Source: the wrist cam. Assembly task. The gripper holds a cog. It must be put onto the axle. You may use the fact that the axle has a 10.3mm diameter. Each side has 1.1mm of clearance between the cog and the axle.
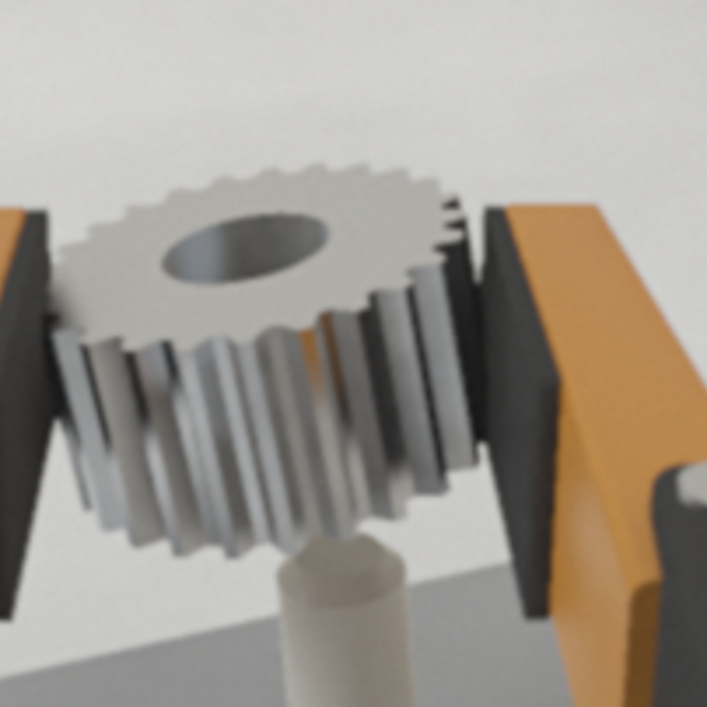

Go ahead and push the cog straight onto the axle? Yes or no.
No. Tilt the cog's upper end 6° to the right, pivoting on its bottom. Shift the cog 3.2 mm to the right and 1.7 mm further from the camera. Then push it straight on.
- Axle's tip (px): (339, 553)
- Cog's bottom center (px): (286, 441)
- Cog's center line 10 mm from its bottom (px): (261, 321)
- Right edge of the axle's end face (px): (383, 549)
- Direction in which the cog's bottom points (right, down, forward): [0.19, 0.92, 0.34]
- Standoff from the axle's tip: 11.0 mm
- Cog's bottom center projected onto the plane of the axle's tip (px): (299, 568)
